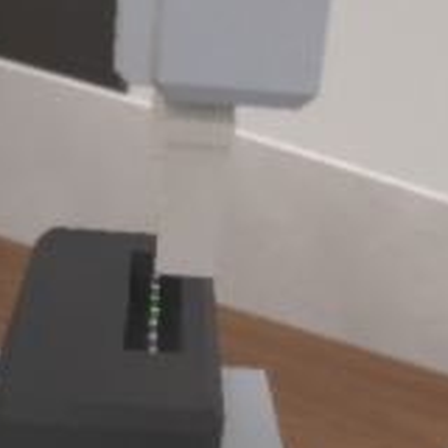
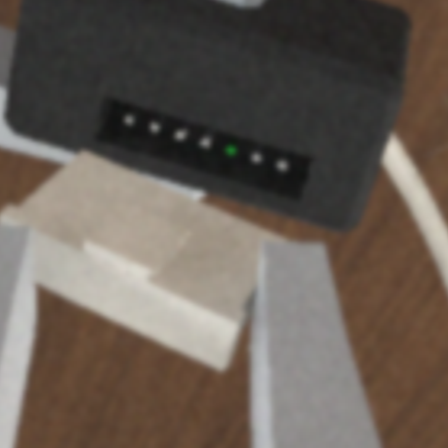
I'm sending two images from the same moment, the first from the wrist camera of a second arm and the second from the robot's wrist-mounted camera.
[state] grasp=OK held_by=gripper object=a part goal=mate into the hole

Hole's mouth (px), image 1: [155, 296]
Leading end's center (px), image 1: [186, 209]
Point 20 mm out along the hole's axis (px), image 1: [170, 110]
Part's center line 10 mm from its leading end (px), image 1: [194, 120]
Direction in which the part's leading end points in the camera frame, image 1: [-0.07, 0.81, 0.58]
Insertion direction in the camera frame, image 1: [-0.07, 0.91, 0.41]
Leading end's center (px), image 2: [178, 214]
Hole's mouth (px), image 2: [202, 149]
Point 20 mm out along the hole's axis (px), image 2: [160, 248]
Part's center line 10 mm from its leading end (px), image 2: [137, 260]
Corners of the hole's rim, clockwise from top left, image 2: [103, 95], [314, 158], [300, 201], [94, 139]
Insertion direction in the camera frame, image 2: [0.20, -0.48, 0.85]
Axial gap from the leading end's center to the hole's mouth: 9.9 mm
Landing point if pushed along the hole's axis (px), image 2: [198, 167]
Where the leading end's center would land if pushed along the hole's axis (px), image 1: [179, 298]

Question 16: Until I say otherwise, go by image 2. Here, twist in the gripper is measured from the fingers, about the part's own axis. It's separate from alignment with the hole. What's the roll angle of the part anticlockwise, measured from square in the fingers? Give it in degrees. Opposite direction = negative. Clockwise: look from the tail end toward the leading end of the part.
-10

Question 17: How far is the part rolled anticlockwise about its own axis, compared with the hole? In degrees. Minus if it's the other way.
-1

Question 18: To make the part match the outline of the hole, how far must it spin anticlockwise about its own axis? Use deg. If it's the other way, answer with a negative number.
+1

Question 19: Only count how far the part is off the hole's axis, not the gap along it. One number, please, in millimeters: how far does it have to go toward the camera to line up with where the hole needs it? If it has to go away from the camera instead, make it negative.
+2.4 mm

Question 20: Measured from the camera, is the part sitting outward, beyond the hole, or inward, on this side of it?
Outward
